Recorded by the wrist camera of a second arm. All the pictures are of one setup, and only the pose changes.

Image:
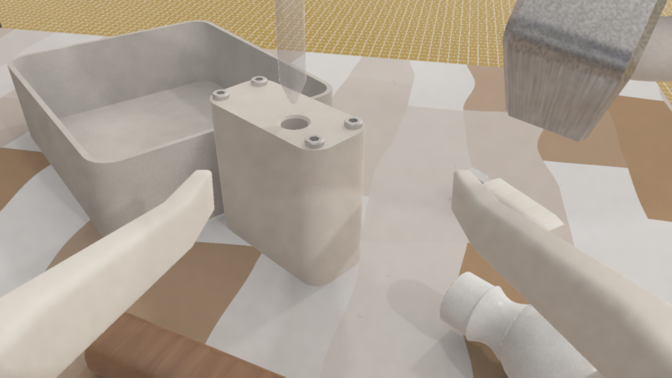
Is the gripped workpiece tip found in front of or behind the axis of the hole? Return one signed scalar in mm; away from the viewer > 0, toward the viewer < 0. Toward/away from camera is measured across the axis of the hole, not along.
0.0
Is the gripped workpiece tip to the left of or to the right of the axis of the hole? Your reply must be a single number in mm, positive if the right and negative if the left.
0.0
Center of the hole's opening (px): [294, 122]
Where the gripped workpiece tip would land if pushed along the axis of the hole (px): [294, 122]

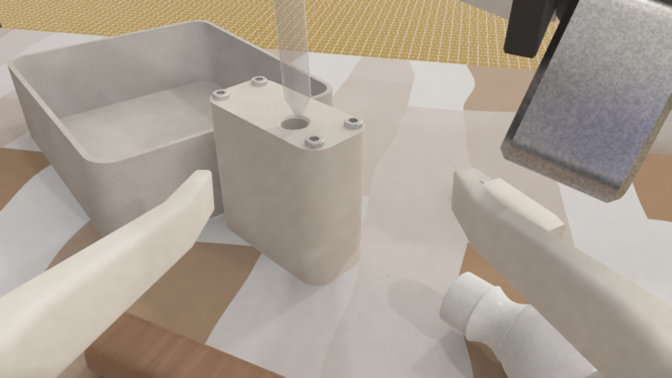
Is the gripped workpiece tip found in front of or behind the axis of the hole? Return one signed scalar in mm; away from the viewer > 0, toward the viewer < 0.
-0.8
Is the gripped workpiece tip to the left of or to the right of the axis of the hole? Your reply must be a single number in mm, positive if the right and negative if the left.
1.9
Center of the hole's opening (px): [294, 122]
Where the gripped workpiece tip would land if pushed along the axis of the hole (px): [299, 122]

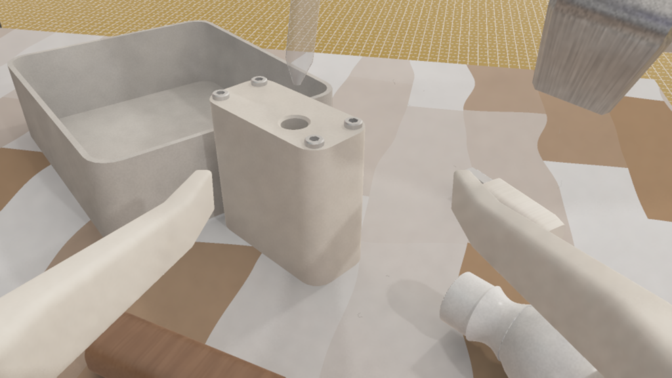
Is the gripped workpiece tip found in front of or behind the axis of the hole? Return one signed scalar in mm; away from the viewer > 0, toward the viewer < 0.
-2.1
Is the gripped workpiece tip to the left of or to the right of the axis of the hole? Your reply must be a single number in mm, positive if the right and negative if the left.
1.4
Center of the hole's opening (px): [294, 122]
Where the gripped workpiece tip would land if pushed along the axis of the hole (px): [298, 124]
